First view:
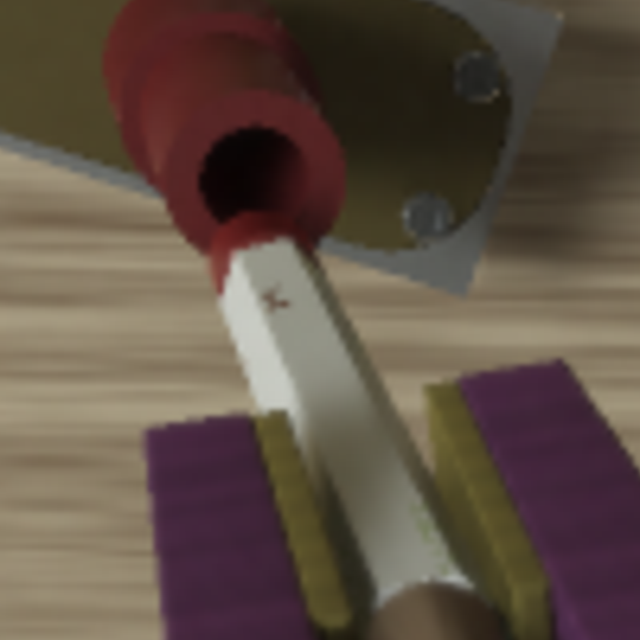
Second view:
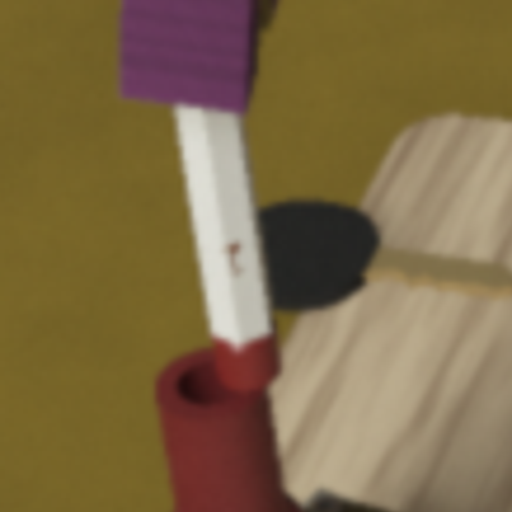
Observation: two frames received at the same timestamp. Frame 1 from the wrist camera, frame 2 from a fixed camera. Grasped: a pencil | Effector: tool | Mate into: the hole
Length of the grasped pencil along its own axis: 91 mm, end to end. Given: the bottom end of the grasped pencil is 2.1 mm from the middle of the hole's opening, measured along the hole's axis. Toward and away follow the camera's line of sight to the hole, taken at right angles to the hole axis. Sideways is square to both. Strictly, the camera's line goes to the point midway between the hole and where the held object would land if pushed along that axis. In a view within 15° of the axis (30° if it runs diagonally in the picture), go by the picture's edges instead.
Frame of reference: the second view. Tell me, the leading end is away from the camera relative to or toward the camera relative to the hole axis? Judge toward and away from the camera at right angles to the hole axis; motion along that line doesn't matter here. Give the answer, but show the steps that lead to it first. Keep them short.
The second view: leading end at [251, 375], hole at [210, 383]
The first view: leading end at [259, 258], hole at [254, 180]
Let g be the gap along the axis, d the offset away from the second view's camera, and s the offset to the right in the second view
s ≈ 5.6 mm
In the second view it looks 0.1 mm out along the axis: 0.78 g + 0.62 d = 0.1
In the first view it looks -2.6 mm across the axis (right is positive): 1.0 d - 0.01 s = -2.6
Solving: g = 2.2 mm, d = -2.5 mm
So: Toward

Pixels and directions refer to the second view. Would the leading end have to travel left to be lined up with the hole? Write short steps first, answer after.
Leading end at [251, 375], hole at [210, 383]
Gap along the axis ≈ 2.1 mm
Pushed straight in, it lands at [253, 387]
Its miss has a component of 41.2 px right
Scale that way ≈ 7.34 px/mm
Offset = 41.2 / 7.34 = 5.6 mm
So: Yes
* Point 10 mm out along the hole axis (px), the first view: [270, 211]
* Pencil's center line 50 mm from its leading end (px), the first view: [358, 478]
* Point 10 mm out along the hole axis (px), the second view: [201, 325]
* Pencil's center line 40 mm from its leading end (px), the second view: [213, 136]
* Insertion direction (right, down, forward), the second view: [0.11, 0.70, 0.71]
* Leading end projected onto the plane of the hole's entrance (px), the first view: [255, 251]
